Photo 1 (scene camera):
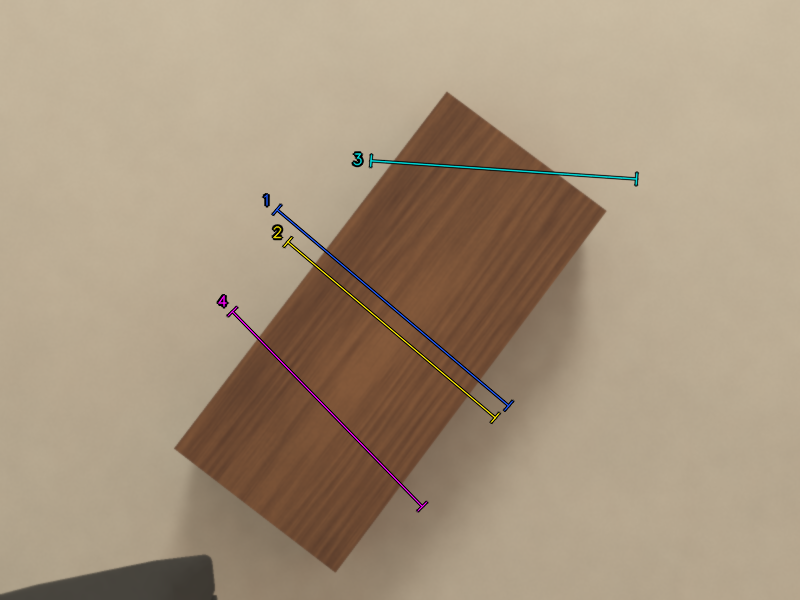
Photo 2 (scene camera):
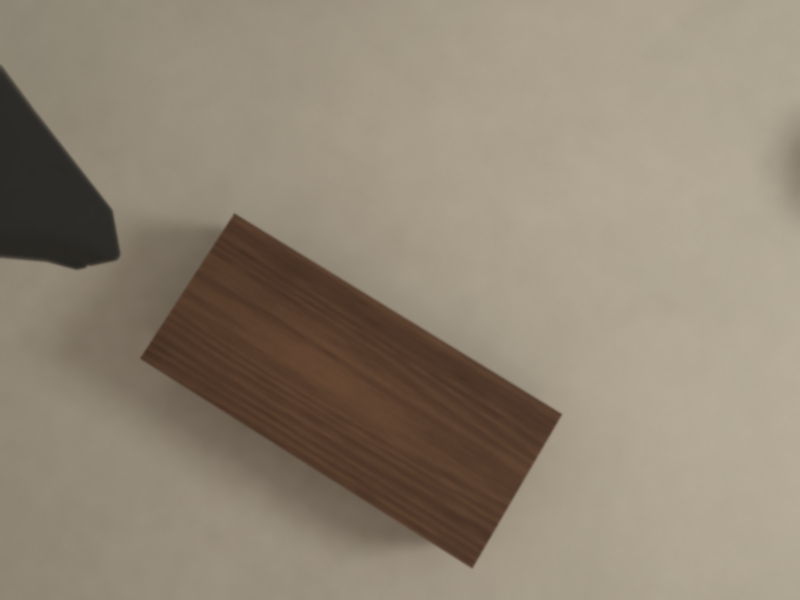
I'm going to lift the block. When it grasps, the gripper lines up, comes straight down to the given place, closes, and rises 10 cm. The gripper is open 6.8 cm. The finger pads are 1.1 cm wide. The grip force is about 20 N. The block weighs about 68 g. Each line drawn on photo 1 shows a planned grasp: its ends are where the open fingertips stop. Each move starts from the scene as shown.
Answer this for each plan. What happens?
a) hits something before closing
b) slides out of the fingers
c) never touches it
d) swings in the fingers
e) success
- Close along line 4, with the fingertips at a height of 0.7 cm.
e
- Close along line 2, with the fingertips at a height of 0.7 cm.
e
